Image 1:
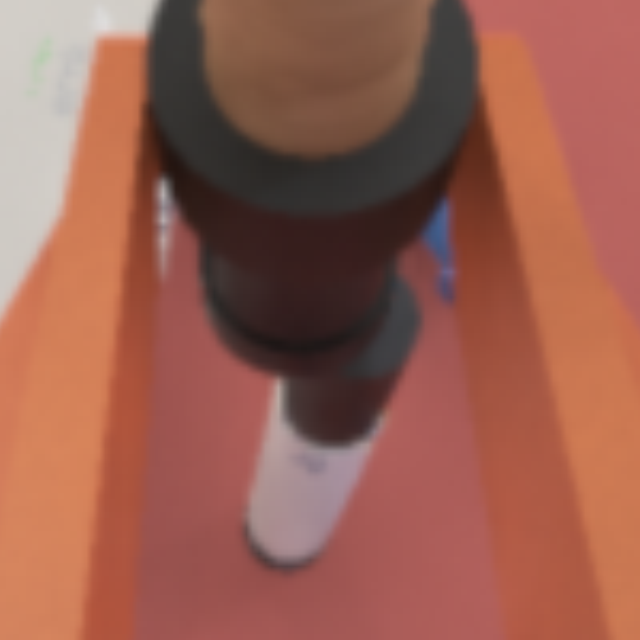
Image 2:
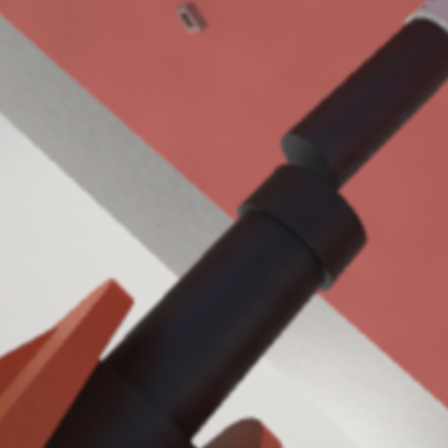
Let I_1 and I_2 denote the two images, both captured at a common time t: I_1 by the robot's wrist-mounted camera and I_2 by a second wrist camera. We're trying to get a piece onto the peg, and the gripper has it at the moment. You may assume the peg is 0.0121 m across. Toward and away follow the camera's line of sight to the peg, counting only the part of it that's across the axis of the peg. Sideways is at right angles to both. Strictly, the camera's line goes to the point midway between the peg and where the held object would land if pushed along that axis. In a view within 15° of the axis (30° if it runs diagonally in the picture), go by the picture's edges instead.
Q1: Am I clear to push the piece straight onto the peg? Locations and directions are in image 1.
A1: No. Swing the piece's back end 2 degrees to the right, pivoting on its leading end. Shift the piece 6.9 mm to the right and 0.6 mm toward the viewer. Then push it straight on.
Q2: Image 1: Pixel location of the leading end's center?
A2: (296, 285)
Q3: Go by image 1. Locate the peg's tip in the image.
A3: (360, 317)
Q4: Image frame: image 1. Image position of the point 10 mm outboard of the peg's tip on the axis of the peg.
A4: (371, 287)
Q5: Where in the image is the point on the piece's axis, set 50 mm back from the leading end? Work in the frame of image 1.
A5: (311, 77)
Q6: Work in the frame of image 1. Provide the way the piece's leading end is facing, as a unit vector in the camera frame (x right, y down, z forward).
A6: [0.00, 0.41, 0.91]
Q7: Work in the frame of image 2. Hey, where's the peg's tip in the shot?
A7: (309, 165)
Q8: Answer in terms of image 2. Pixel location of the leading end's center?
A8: (321, 206)
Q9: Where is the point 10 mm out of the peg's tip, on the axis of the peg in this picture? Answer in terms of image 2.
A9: (264, 208)
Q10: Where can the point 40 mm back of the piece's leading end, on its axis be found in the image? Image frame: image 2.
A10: (134, 413)
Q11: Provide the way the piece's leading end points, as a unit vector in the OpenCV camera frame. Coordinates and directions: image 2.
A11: [0.61, -0.67, 0.43]
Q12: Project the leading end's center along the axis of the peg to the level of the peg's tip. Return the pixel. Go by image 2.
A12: (329, 198)
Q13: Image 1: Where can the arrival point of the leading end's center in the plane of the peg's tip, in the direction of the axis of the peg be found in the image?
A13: (294, 291)
